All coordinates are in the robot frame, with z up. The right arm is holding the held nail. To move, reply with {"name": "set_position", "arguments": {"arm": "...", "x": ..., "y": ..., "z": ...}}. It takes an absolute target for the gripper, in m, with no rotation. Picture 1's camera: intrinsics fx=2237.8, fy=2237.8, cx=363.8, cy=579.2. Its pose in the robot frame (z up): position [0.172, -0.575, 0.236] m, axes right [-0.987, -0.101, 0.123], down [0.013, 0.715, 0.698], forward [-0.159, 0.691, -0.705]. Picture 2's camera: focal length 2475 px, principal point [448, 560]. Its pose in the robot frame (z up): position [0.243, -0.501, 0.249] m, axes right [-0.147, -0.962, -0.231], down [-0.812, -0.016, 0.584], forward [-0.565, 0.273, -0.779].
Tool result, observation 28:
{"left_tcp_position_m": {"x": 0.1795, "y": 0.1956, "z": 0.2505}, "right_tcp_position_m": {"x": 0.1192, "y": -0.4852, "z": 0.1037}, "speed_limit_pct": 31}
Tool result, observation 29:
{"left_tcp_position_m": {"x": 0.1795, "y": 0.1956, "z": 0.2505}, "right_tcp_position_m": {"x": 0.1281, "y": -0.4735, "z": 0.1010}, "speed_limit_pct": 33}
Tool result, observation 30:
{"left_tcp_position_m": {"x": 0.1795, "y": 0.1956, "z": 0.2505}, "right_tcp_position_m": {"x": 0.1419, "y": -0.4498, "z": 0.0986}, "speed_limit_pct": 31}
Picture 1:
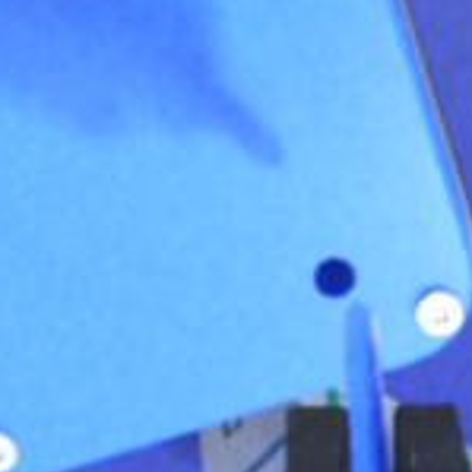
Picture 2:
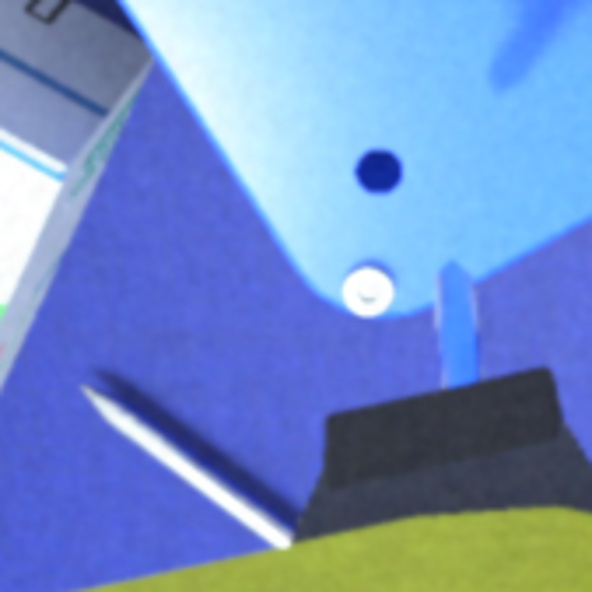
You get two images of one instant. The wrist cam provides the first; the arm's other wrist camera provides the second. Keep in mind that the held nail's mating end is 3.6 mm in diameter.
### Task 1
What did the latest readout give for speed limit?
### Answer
31%
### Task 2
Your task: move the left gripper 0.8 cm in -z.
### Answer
{"name": "set_position", "arguments": {"arm": "left", "x": 0.1795, "y": 0.1956, "z": 0.2425}}
